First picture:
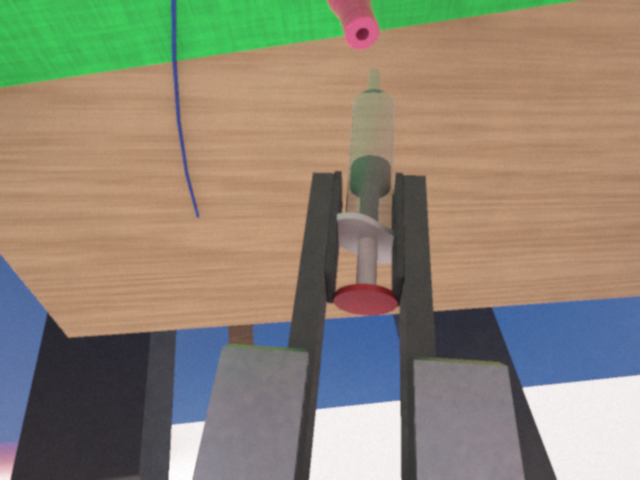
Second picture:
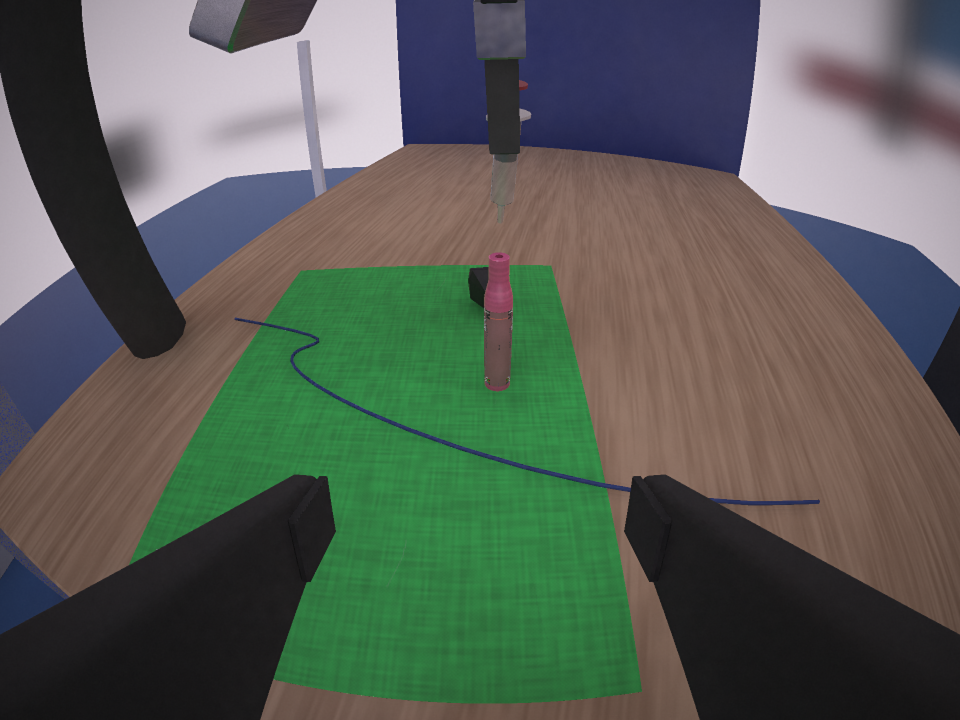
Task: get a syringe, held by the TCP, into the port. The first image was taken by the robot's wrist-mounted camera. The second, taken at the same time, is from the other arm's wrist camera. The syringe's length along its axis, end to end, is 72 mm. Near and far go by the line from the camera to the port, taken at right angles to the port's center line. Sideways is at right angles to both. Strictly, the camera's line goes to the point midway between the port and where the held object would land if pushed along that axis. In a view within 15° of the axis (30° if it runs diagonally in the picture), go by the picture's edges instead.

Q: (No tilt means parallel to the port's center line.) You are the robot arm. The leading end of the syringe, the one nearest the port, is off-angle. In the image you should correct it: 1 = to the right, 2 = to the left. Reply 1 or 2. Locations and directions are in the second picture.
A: 1

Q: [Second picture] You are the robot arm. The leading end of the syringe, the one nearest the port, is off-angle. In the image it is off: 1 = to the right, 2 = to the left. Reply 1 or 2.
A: 2

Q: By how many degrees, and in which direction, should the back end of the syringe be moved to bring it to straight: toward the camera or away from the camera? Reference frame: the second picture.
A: 12.8°, away from the camera
